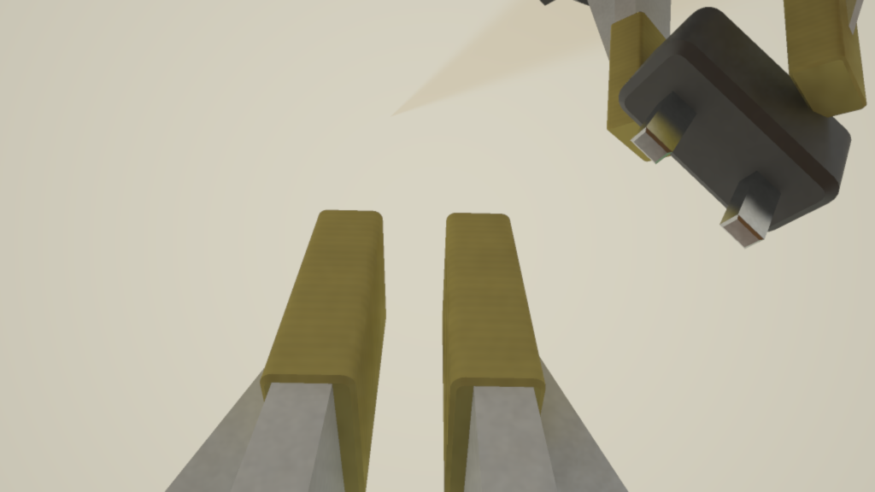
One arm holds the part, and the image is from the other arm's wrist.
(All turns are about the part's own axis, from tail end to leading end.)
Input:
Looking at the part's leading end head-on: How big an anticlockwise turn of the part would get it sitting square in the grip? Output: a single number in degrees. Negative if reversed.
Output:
-25
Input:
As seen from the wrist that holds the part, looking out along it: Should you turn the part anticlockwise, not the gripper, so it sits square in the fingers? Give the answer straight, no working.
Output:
Yes
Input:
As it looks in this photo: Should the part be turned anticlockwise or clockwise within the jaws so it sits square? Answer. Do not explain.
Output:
Clockwise
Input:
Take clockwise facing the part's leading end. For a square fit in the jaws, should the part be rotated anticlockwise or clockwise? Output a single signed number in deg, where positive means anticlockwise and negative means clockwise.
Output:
-25
